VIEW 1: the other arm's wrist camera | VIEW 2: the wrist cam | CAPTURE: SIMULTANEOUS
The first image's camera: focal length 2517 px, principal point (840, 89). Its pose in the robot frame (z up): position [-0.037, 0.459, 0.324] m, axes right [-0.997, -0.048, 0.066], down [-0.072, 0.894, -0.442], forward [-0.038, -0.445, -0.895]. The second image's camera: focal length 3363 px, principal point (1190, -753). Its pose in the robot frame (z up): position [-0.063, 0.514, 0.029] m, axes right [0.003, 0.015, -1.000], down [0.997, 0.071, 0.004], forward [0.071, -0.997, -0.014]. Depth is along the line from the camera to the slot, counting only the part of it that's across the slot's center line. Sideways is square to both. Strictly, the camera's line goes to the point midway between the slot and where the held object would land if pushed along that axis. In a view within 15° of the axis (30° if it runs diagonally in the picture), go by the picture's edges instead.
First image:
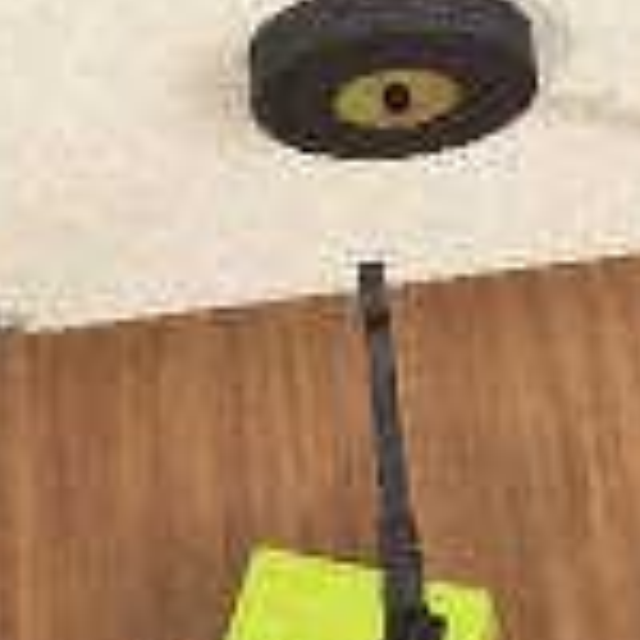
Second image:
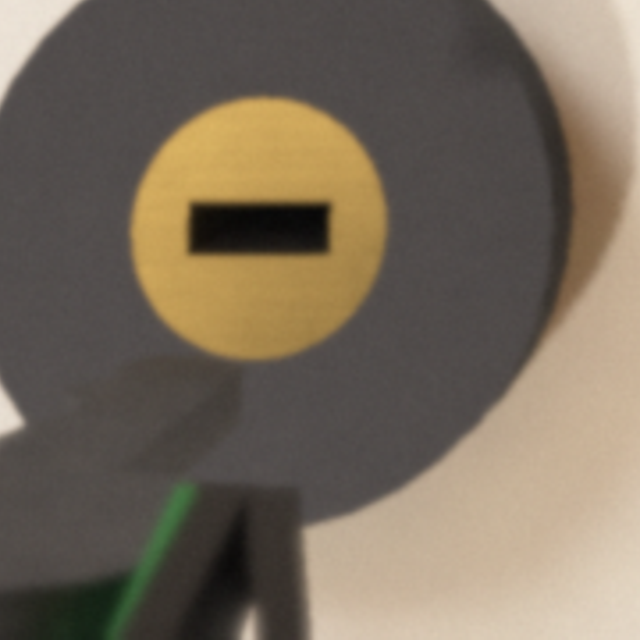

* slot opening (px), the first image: (396, 98)
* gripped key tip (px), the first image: (370, 264)
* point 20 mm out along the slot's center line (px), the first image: (414, 268)
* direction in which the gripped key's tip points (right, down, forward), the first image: [-0.17, -0.91, 0.38]
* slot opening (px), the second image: (259, 228)
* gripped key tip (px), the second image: (176, 383)
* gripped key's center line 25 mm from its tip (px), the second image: (27, 498)
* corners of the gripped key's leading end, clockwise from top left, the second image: (154, 355), (201, 355), (198, 412), (151, 411)
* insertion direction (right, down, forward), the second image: [-0.01, 0.15, 0.99]
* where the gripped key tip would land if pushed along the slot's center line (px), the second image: (276, 317)
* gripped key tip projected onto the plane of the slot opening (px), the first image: (355, 108)
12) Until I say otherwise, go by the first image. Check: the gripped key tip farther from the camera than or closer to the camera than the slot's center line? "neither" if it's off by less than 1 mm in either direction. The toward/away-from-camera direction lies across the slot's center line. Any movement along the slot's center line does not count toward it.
farther
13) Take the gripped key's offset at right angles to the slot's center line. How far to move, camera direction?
1 mm toward the camera.
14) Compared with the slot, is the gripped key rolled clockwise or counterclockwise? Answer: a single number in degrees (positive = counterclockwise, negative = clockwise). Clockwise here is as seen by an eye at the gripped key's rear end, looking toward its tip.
-1
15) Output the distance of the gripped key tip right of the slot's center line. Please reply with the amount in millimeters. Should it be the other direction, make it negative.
-4
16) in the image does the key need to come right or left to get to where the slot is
right
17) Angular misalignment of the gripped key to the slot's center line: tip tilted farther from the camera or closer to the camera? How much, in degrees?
closer, 3 degrees
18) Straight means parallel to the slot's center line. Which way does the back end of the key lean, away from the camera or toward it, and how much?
Away from the camera, 3 degrees.
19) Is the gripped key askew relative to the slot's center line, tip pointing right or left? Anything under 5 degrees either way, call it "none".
none
